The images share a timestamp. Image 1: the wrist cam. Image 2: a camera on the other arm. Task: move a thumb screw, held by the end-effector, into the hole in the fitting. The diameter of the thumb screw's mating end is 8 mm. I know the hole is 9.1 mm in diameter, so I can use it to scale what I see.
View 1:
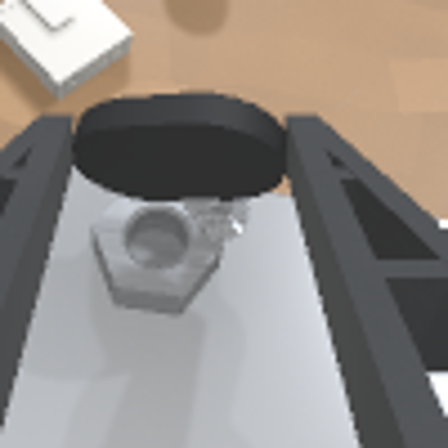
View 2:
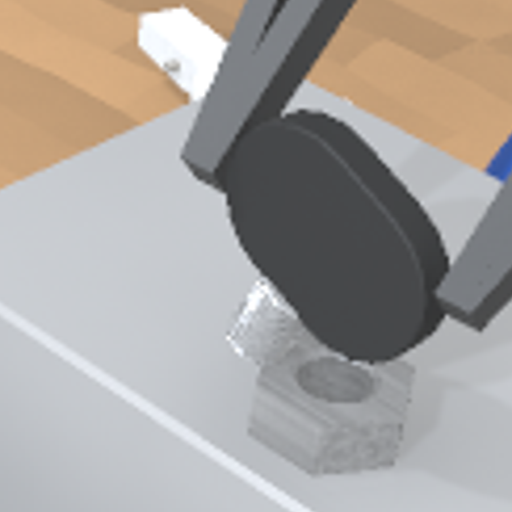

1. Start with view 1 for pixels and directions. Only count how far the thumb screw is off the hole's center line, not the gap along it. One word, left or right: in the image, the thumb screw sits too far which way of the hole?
right

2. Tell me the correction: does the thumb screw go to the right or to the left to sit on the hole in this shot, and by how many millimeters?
To the left, 9.3 millimeters

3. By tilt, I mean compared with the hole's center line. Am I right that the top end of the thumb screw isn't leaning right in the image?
Yes

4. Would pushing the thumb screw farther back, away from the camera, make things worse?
Yes

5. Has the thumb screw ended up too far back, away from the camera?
Yes
